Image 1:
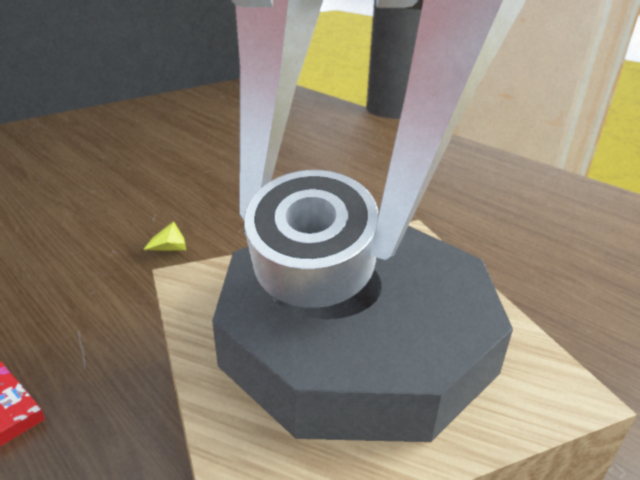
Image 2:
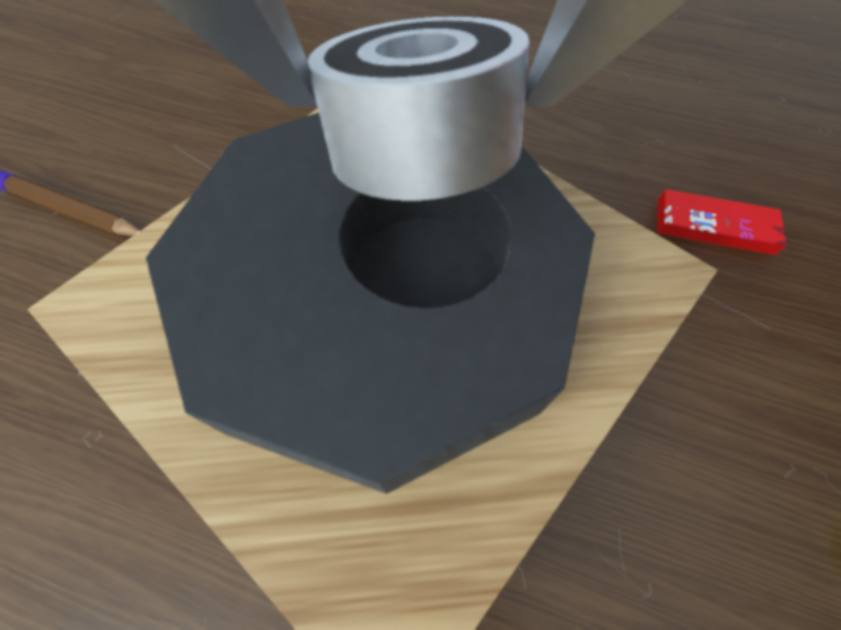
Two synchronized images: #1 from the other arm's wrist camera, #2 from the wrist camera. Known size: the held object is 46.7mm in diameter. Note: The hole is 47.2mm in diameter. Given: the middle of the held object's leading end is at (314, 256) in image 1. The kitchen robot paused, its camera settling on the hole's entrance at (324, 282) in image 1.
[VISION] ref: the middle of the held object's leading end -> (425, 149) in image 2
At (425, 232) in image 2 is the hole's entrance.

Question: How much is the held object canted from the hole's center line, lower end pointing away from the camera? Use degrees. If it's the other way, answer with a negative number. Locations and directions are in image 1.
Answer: 18
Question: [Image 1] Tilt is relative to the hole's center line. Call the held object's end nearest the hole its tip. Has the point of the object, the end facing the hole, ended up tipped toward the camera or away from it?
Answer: Away from it
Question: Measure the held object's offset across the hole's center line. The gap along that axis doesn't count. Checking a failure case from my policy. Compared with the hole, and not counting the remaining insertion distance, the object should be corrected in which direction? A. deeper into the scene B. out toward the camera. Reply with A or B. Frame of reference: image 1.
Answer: A
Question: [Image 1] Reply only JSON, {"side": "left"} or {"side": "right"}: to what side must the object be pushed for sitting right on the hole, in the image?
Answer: {"side": "right"}
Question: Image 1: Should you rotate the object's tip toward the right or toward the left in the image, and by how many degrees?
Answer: Toward the left, 3°
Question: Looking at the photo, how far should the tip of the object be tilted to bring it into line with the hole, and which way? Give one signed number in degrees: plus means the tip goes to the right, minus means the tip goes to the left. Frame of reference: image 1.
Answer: -3°
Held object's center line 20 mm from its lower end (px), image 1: (311, 220)
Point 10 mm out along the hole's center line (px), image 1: (325, 262)
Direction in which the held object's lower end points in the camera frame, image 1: [0.03, 0.64, 0.77]
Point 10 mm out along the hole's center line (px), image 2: (426, 207)
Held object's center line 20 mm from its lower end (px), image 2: (417, 61)
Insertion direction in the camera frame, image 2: [0.00, 0.45, 0.89]
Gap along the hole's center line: 19.1 mm
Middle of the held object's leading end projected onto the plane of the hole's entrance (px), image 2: (424, 202)
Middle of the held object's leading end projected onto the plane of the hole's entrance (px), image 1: (313, 296)
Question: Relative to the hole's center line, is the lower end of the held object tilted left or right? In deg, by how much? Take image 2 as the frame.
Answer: Right, 5 deg
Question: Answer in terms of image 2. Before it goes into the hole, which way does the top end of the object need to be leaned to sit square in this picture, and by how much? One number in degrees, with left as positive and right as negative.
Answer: -5°
